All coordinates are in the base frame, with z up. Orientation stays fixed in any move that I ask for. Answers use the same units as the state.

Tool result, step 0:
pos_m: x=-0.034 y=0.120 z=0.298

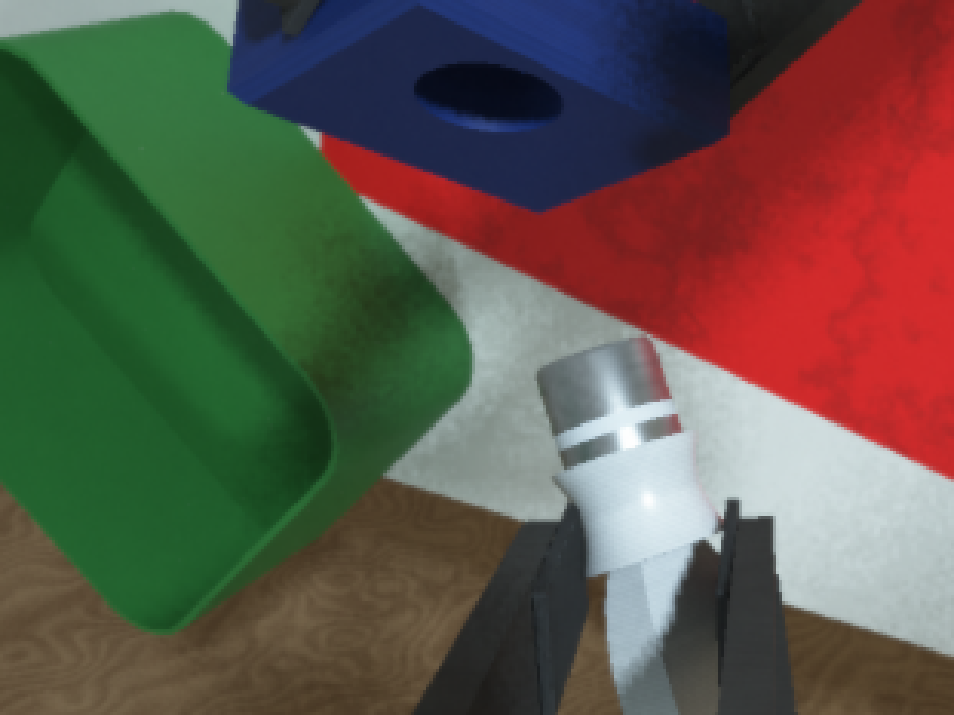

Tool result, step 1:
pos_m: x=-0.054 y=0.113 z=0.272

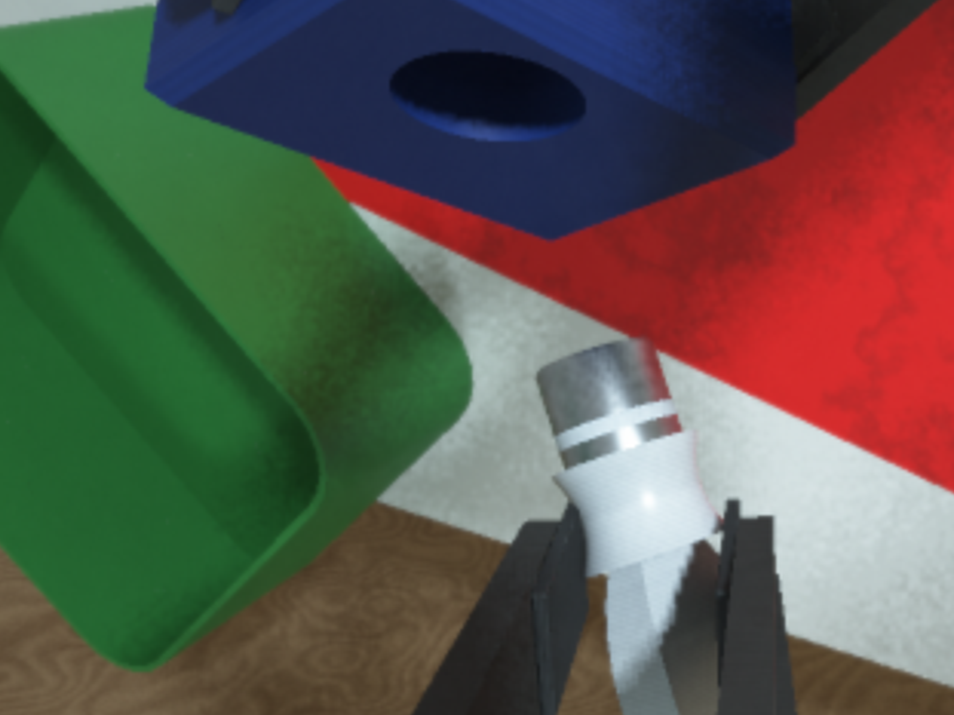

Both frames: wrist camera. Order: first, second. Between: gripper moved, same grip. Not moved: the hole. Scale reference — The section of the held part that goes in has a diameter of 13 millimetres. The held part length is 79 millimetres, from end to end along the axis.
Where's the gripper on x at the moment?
-0.054
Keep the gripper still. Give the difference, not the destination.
x=0.000 y=0.000 z=0.000
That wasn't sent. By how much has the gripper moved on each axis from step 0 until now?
x=-0.020 y=-0.007 z=-0.026
